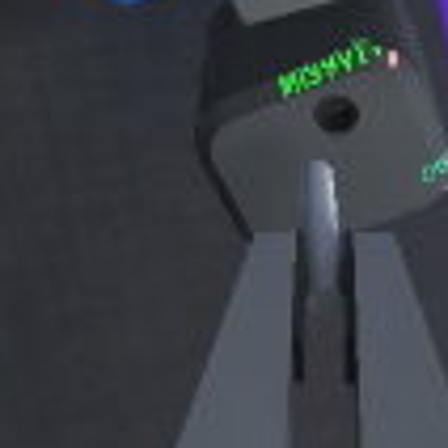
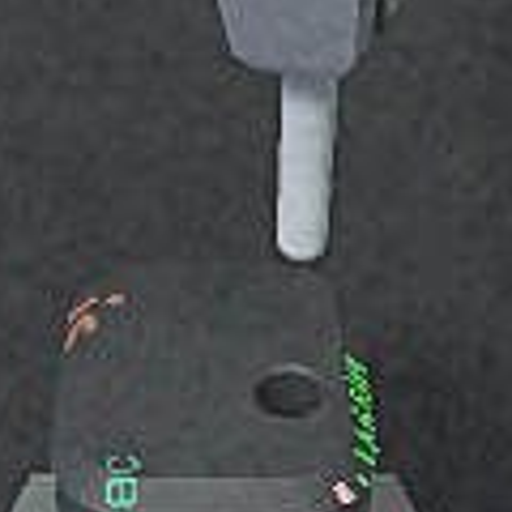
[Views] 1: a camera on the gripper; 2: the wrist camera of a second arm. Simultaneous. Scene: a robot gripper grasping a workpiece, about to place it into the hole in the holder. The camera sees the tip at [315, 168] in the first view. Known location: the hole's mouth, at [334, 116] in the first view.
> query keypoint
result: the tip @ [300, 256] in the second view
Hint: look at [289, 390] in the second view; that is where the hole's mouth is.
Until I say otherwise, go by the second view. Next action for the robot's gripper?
Move the workpiece 3.2 mm towards the camera. Then guide it straight in.
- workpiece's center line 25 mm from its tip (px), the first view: [324, 287]
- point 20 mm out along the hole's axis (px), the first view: [343, 195]
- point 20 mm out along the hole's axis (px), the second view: [300, 202]
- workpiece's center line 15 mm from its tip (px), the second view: [309, 98]
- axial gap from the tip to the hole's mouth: 12.4 mm
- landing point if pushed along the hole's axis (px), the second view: [294, 366]
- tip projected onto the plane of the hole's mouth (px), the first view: [311, 121]

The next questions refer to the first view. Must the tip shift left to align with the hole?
no

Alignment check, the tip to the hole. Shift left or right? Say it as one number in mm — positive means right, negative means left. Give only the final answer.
3.1
